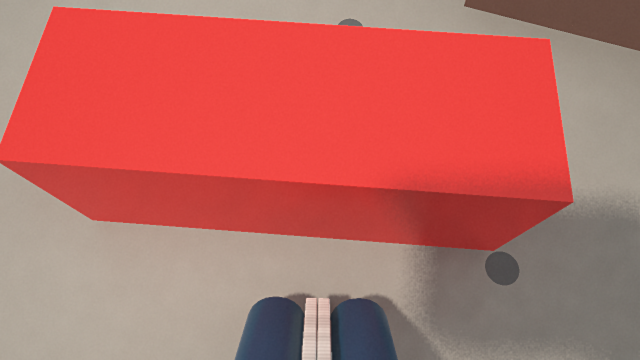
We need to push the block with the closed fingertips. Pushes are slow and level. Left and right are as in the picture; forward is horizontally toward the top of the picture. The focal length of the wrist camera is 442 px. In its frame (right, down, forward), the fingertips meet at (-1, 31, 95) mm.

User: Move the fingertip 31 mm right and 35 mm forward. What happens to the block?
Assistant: It slides, and turns counterclockwise by about 20° (seen from above).

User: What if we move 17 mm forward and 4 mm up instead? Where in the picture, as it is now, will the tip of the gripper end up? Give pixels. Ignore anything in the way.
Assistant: (317, 238)

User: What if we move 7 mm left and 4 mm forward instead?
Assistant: (284, 305)

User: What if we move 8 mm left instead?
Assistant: (281, 322)

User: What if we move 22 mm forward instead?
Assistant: (318, 223)
